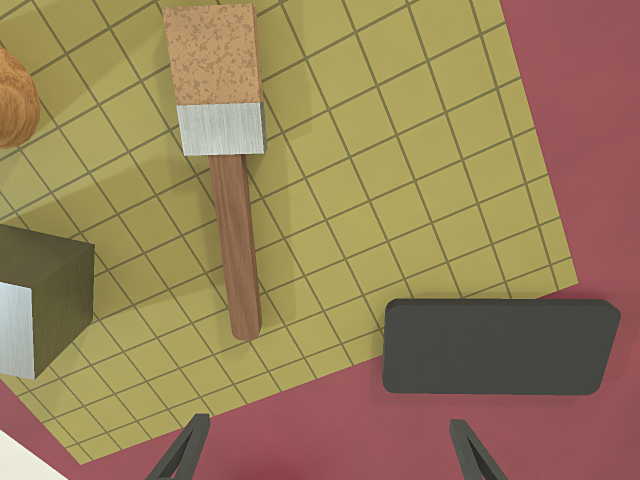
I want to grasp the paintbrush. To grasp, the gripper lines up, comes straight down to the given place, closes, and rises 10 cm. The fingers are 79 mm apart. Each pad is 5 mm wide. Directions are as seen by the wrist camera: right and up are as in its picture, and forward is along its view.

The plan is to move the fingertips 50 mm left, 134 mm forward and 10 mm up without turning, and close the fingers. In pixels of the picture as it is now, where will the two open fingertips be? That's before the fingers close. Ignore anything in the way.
[188, 315] and [307, 317]

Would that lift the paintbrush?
Yes.

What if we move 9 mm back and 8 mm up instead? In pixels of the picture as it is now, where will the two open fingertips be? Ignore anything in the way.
[201, 406] and [459, 411]

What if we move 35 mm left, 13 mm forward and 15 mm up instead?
[123, 361] and [341, 365]
